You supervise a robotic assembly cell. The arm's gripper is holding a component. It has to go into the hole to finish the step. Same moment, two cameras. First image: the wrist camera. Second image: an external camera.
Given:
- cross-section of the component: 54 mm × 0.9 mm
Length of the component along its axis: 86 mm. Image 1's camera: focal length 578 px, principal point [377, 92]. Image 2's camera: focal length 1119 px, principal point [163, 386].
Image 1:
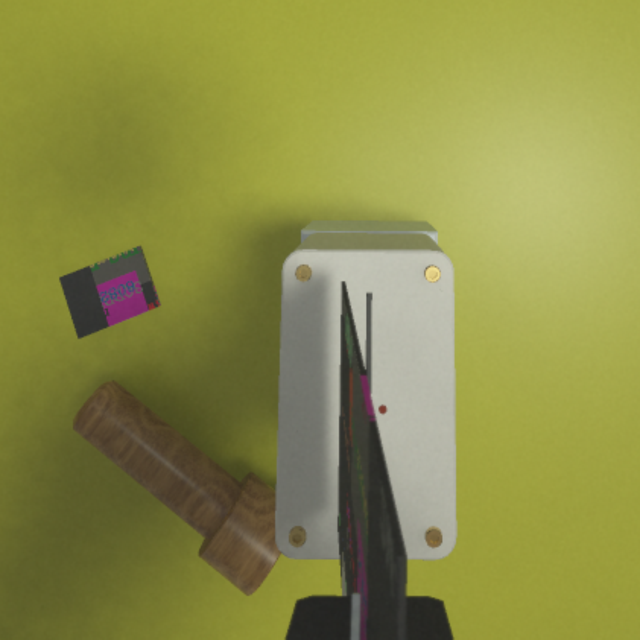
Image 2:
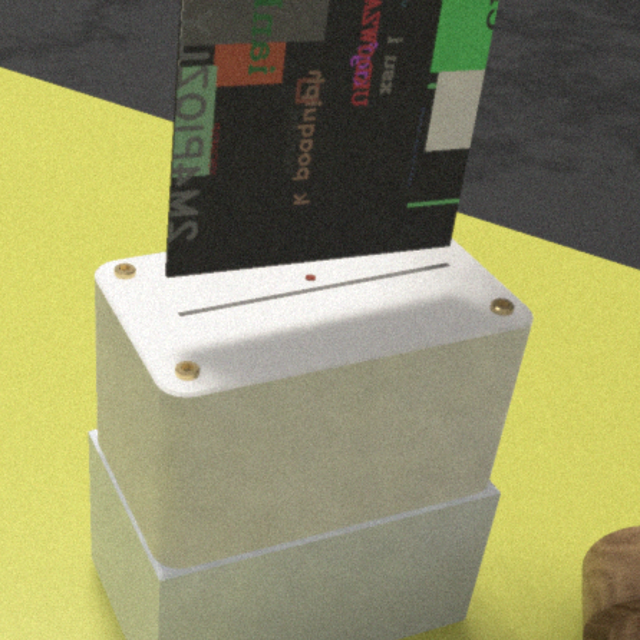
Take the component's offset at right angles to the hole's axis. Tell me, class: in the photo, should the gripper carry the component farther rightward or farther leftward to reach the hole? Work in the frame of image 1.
It should carry it farther rightward.

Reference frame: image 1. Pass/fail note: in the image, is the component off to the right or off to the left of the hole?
Off to the left

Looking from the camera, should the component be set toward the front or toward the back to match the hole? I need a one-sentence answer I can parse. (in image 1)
It should be set toward the back.

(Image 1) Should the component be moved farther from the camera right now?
Yes

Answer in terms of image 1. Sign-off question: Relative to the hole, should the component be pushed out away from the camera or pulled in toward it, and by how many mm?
Out away from the camera, 4.8 mm

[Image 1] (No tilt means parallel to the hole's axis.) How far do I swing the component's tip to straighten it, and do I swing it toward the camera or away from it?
3.6°, away from the camera

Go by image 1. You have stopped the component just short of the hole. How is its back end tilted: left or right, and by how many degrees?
Right, 6.4°

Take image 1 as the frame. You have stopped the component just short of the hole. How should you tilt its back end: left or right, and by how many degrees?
Left, 6.4°

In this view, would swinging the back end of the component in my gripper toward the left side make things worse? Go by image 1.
No
